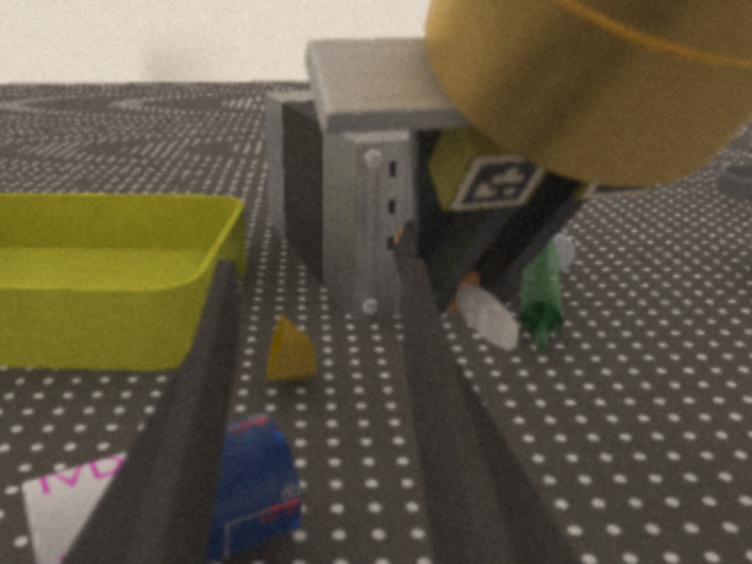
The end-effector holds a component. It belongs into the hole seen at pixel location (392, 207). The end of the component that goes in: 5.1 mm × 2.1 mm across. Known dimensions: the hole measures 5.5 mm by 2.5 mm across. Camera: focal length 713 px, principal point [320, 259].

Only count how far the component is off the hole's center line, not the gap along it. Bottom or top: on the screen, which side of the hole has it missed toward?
bottom
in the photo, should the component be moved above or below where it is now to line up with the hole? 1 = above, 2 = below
1
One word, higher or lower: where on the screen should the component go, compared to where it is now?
higher
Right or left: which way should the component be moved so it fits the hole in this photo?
right
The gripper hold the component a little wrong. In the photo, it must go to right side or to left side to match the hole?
Right side
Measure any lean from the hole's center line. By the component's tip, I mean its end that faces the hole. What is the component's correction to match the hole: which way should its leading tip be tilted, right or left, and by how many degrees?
Left, 3 degrees
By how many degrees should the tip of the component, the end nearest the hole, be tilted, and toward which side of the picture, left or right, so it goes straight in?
3° to the left
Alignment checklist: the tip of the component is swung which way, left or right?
right
